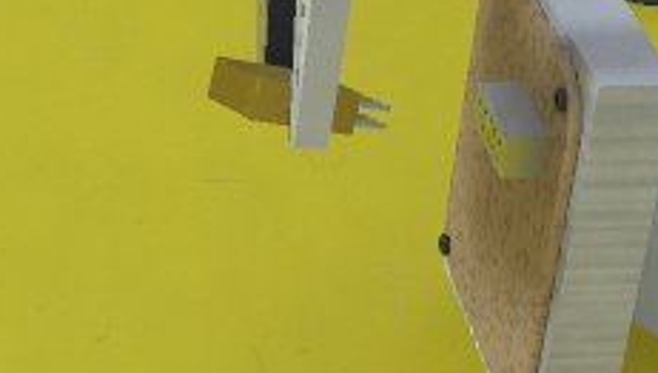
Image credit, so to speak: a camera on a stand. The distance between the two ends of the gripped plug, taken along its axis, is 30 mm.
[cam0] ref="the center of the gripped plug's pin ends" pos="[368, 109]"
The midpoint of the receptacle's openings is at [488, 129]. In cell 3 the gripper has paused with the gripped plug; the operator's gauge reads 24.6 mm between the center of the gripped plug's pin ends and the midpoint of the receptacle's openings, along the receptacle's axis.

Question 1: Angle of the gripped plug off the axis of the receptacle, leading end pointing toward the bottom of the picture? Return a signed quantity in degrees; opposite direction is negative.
+8

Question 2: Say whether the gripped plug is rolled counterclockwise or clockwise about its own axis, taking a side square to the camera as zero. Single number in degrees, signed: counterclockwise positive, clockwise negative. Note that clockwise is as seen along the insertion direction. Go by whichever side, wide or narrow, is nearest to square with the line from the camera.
-9

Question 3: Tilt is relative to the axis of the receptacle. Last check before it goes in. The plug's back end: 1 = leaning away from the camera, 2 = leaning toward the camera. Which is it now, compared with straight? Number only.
2

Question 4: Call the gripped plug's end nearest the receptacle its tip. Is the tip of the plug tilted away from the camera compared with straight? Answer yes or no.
yes

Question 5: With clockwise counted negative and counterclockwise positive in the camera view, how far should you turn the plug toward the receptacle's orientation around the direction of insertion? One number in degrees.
-20°

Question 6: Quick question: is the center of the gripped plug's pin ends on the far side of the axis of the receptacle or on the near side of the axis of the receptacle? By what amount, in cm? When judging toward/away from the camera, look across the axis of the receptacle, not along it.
0.25 cm to the near side

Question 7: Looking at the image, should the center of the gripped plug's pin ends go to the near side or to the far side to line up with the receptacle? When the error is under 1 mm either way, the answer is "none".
Far side
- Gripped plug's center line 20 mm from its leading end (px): [279, 94]
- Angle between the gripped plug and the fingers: 80°
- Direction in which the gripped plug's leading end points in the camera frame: [0.85, 0.20, 0.48]
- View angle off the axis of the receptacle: 73°
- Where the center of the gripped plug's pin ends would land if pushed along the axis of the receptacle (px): [491, 107]
